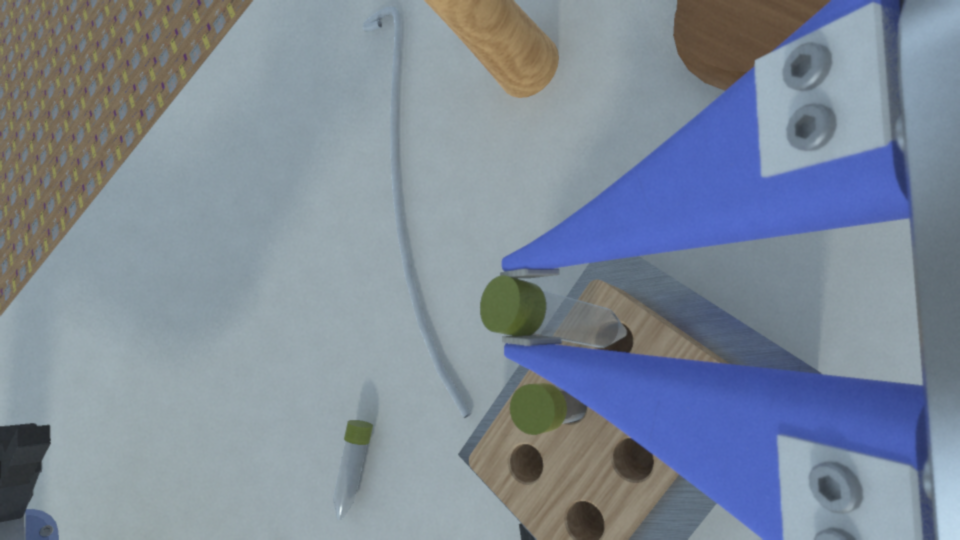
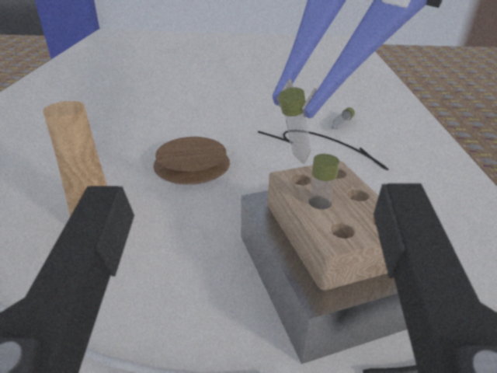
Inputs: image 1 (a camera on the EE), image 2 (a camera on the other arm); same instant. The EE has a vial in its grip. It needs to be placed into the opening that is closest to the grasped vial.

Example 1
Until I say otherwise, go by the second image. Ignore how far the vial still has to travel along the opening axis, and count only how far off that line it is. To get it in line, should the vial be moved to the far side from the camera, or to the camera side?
To the camera side, 7 mm.
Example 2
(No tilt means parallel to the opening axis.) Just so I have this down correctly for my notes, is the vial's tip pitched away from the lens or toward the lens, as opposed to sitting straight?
Away
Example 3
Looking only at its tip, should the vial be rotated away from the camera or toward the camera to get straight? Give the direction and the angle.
Toward the camera, 15°
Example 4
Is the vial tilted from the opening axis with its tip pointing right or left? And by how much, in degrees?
Right, 12°
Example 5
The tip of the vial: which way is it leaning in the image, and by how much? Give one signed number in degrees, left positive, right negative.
-12°
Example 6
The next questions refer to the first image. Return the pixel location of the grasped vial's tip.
[622, 332]
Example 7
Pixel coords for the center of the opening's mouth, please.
[613, 340]
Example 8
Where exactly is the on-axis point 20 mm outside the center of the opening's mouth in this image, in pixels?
[597, 338]
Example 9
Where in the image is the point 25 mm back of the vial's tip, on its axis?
[579, 322]
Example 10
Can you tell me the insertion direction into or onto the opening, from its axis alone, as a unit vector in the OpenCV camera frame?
[0.50, 0.16, 0.85]
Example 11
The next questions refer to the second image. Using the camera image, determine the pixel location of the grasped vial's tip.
[303, 162]
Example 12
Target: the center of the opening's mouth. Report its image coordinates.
[301, 179]
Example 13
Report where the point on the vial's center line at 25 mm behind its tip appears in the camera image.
[299, 137]
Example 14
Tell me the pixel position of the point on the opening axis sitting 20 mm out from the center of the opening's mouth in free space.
[303, 156]
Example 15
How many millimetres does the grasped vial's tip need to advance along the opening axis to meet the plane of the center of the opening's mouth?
11 mm
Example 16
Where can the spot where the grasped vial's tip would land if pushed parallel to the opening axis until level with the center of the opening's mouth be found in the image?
[302, 174]
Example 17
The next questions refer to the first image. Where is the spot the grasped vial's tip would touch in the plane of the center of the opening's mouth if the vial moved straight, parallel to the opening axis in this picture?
[630, 333]
